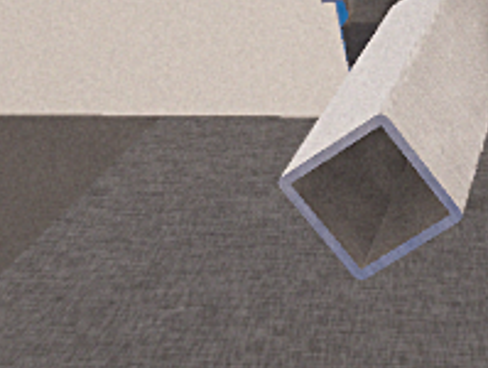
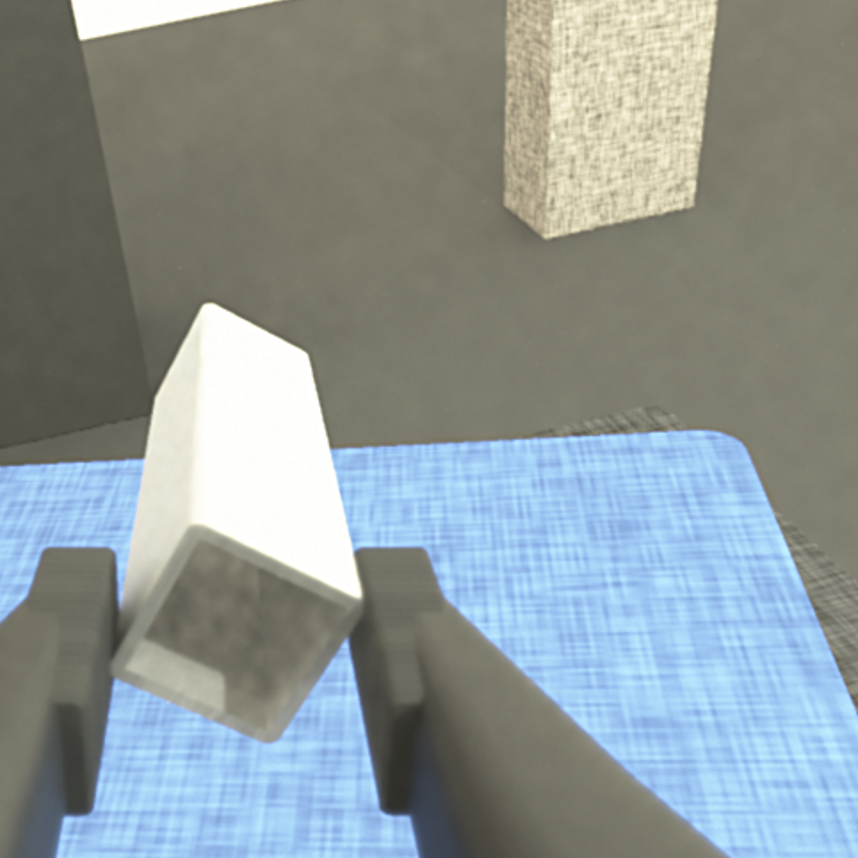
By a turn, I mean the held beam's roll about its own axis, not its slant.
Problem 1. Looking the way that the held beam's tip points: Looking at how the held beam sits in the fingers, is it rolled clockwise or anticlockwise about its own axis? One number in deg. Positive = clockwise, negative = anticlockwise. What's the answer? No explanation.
28
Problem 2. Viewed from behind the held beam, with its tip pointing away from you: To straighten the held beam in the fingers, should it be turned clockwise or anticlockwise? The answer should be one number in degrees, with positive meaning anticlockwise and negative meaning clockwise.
28
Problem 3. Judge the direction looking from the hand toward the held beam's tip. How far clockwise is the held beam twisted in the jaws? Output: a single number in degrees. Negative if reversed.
28
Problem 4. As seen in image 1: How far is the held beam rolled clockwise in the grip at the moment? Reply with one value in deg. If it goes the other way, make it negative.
-28
